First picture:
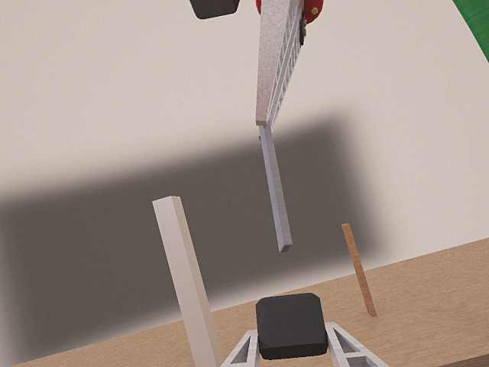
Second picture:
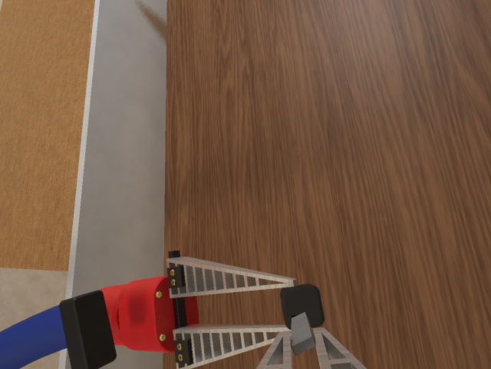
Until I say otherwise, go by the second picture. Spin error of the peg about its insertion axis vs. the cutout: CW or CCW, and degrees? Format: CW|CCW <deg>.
CCW 16
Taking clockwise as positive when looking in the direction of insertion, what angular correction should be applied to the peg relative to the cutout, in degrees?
16°
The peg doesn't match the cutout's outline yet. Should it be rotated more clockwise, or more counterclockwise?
It should be rotated more clockwise.
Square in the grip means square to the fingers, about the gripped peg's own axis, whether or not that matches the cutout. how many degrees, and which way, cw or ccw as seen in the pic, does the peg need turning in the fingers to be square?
18° cw
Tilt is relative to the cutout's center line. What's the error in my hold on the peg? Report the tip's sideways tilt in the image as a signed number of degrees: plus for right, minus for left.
5°
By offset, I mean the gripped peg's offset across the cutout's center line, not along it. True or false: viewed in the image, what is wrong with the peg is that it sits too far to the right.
False
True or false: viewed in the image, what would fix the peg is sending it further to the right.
True
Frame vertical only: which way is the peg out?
Toward the top
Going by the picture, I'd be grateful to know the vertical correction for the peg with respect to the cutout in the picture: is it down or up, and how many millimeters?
Down, 3.5 mm
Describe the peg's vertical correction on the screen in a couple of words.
Move it down
